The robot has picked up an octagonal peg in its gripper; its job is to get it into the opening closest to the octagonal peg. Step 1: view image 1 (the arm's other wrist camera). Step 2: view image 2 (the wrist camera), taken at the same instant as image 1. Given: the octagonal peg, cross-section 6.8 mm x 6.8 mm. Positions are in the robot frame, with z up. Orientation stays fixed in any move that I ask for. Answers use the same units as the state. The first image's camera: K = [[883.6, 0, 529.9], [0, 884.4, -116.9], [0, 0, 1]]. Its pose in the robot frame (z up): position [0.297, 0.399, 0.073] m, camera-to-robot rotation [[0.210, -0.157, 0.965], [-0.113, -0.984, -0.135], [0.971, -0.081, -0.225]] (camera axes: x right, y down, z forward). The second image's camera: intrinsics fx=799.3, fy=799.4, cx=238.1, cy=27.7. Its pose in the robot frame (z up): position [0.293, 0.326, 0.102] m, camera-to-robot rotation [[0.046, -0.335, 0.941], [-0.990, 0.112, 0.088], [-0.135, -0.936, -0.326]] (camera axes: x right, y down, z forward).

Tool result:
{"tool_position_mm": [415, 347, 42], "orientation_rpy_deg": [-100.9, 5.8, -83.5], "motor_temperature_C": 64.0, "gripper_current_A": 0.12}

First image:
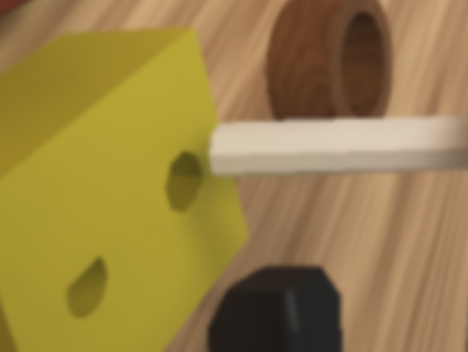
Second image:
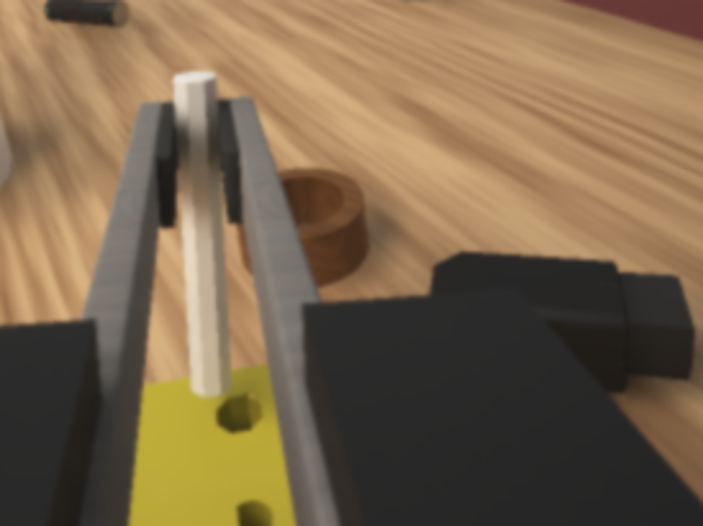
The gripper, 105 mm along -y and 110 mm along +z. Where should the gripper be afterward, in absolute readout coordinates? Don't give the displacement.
[415, 242, 152]
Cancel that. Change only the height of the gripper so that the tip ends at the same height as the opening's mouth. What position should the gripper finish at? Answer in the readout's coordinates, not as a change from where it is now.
[415, 347, 37]
